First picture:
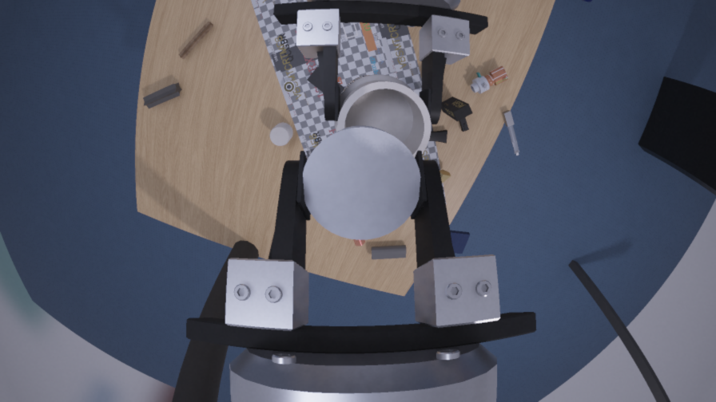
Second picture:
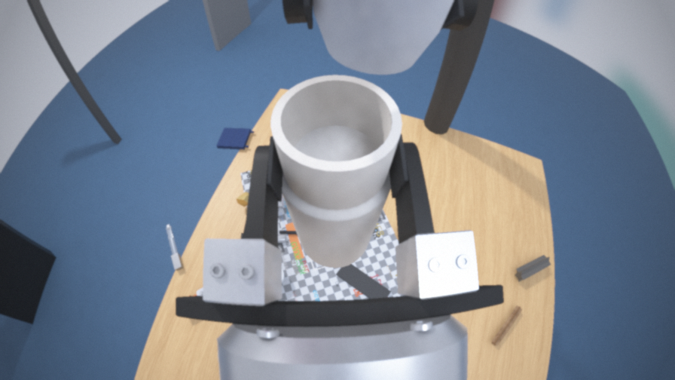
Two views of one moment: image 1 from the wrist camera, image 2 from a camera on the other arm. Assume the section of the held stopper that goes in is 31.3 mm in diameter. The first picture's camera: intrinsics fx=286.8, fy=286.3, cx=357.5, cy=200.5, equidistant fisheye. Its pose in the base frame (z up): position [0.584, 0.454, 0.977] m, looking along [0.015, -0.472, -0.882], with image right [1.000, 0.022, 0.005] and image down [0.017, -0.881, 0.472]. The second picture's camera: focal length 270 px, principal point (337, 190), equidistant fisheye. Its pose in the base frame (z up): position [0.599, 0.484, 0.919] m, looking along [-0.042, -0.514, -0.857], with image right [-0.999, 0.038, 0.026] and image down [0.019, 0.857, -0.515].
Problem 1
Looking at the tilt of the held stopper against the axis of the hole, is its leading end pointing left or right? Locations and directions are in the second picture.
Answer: left
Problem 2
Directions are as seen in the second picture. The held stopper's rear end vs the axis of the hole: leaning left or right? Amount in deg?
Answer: right, 1.8 degrees
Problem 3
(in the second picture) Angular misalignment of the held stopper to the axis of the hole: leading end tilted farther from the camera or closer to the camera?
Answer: farther
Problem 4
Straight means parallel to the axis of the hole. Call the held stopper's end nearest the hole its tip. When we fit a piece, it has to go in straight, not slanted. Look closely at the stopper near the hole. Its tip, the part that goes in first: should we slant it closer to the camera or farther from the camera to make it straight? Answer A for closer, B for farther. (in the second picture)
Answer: A
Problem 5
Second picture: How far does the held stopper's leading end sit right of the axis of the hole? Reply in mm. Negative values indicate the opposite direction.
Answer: 8.4
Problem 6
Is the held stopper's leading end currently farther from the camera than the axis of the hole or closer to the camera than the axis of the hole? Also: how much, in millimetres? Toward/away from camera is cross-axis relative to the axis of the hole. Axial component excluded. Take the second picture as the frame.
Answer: farther, 11.4 mm
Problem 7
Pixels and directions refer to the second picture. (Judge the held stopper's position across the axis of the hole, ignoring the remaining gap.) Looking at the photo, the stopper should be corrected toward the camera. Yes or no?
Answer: Yes
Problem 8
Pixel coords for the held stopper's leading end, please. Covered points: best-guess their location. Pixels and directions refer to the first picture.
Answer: (361, 165)
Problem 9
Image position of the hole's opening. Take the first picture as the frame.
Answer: (384, 128)
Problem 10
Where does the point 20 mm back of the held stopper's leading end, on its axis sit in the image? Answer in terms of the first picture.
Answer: (361, 184)
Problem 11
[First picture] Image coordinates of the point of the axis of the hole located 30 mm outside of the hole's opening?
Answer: (395, 147)
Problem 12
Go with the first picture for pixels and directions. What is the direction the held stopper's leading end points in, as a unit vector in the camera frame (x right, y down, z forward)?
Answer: [0.00, -0.38, 0.93]
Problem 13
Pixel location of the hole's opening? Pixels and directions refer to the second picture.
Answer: (336, 115)
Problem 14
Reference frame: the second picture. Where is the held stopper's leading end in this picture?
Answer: (372, 46)
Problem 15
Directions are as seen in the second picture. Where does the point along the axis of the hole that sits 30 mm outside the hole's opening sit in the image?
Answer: (338, 20)
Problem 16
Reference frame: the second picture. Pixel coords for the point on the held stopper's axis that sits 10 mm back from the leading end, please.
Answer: (377, 14)
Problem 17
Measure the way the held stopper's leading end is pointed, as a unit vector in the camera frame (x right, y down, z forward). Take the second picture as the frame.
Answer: [-0.04, 0.42, 0.90]
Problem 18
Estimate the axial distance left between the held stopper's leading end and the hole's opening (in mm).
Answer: 17.1 mm
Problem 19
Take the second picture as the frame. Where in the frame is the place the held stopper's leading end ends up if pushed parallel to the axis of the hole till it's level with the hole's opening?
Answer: (366, 91)
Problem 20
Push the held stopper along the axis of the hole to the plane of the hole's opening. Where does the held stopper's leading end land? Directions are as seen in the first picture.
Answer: (359, 152)
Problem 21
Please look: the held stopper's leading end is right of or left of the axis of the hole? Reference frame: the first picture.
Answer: left
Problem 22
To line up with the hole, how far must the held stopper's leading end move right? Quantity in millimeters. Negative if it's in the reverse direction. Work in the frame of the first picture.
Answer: 10.0
